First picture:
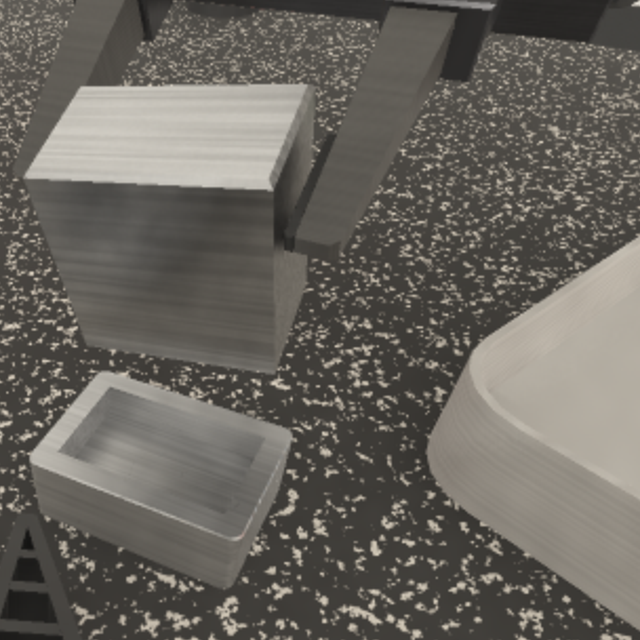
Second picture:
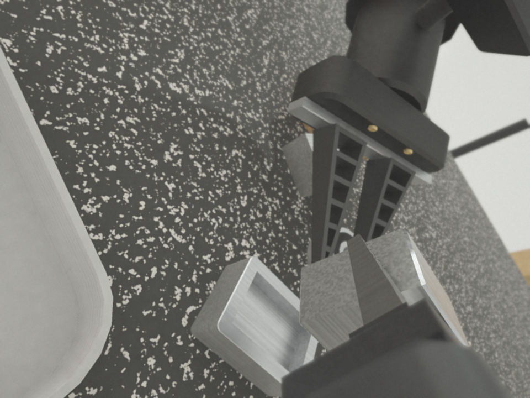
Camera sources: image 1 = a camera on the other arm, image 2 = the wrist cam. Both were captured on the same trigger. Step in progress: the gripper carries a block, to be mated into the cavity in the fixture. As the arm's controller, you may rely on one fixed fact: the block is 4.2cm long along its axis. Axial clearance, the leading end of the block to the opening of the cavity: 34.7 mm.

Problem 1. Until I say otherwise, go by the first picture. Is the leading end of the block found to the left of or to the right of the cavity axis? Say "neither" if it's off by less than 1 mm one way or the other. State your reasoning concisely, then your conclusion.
Leading end at (194, 319), cavity at (161, 444)
Gap along the axis ≈ 34.7 mm
Pushed straight in, it lands at (185, 434)
Its miss has a component of 22.8 px to the right
Scale that way ≈ 3.87 px/mm
Offset = 22.8 / 3.87 = 5.9 mm
Final answer: right
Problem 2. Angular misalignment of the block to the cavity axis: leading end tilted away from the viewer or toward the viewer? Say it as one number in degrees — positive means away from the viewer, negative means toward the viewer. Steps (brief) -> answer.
If it were straight, the block would be seen about 56° from end-on
It's seen about 45° from end-on
Its back end leans 56 - 45 = 11° toward the viewer, so its leading end points away from the viewer
Final answer: 11
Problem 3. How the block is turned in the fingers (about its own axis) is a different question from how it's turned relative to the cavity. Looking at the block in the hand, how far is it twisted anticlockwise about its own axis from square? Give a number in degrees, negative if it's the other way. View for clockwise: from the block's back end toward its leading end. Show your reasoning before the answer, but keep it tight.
Across its leading end, its midline runs from (111, 309) to (285, 331)
Square in the fingers, that would run from (115, 303) to (283, 338)
So it's rolled about 5° anticlockwise
Final answer: 5
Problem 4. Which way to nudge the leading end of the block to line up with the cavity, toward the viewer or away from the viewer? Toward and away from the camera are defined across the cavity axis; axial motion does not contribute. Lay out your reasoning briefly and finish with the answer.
The first picture: leading end at (194, 319), cavity at (161, 444)
The second picture: leading end at (328, 324), cavity at (277, 324)
Let g be the gap along the axis, d the offset away from the first picture's camera, and s the offset to the right in the first picture
s ≈ 5.9 mm
In the first picture it looks 27.2 mm out along the axis: 0.7 g + 0.71 d - 0.02 s = 27.2
In the second picture it looks 2.3 mm across the axis (down is positive): 0.96 d - 0.27 s = 2.3
Solving: g = 34.9 mm, d = 4.1 mm
Final answer: toward
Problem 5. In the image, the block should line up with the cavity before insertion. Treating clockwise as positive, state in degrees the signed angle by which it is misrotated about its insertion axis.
-5°
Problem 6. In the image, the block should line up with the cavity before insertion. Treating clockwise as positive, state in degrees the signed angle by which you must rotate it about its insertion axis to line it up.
+5°
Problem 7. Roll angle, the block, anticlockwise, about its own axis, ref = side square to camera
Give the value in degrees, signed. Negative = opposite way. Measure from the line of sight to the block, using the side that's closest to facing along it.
-25
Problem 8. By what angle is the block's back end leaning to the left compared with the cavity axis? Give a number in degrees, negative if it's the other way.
10
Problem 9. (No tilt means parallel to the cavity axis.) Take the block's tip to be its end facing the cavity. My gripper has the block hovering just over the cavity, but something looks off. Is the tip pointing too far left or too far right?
Too far right.
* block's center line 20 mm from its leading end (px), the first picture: (182, 242)
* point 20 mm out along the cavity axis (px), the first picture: (164, 383)
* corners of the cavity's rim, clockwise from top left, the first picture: (109, 386), (265, 437), (224, 514), (57, 451)
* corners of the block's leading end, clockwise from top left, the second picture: (301, 271), (350, 325), (355, 377), (298, 322)
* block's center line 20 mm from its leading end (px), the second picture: (376, 310)
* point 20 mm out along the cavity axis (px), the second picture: (309, 320)
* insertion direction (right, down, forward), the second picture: [-0.67, 0.35, 0.65]
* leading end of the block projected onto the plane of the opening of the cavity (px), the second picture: (267, 331)
